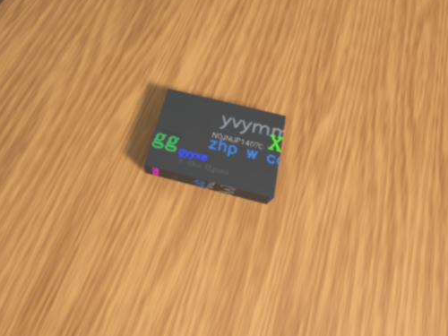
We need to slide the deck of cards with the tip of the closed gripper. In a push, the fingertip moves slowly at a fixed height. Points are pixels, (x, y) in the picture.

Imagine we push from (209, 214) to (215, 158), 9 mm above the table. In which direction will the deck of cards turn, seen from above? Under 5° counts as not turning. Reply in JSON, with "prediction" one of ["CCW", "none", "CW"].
{"prediction": "none"}
